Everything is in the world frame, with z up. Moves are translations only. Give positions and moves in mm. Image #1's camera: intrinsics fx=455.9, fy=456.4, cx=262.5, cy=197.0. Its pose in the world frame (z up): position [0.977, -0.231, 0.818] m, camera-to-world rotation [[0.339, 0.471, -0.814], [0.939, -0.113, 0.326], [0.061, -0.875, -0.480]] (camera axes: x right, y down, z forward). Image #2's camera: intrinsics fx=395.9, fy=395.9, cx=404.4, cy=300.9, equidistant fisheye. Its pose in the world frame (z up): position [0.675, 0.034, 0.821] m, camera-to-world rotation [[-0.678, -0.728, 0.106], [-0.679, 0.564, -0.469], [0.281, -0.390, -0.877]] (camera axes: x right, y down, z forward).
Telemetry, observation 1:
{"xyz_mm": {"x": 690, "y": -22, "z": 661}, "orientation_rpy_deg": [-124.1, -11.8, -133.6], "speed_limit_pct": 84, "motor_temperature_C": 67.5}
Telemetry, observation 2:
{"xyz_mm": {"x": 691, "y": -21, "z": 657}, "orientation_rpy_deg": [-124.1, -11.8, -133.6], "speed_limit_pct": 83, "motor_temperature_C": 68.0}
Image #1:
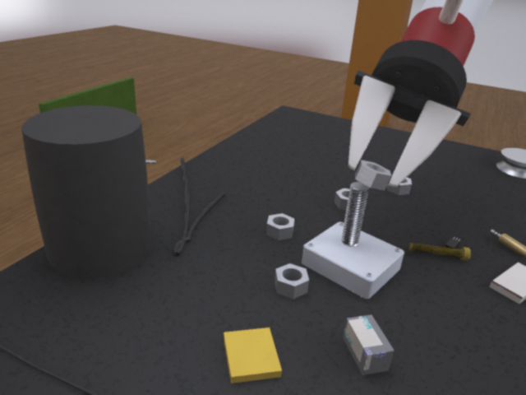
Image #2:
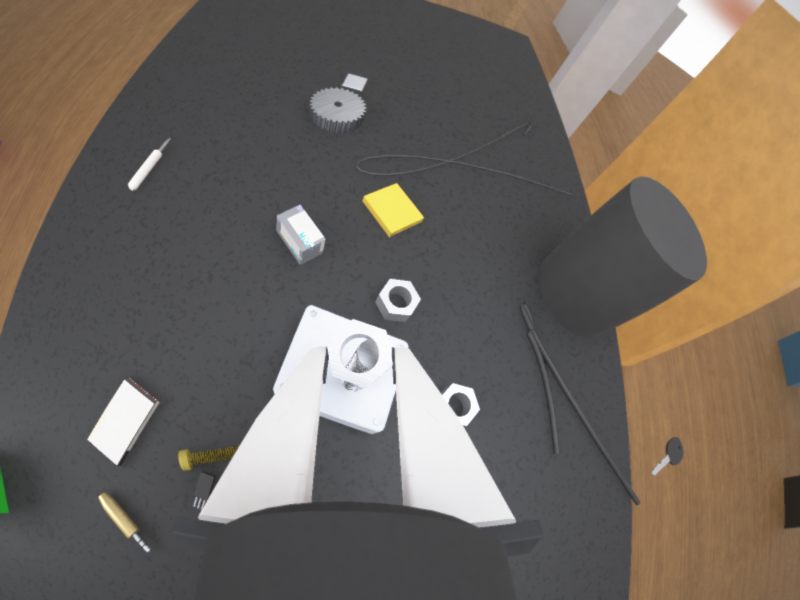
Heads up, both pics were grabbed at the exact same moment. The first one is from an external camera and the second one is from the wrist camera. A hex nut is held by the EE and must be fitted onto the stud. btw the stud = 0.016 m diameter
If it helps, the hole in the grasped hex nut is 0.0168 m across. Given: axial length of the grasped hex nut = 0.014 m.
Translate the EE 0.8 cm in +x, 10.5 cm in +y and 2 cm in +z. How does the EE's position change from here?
{"x": 8, "y": 105, "z": 20}
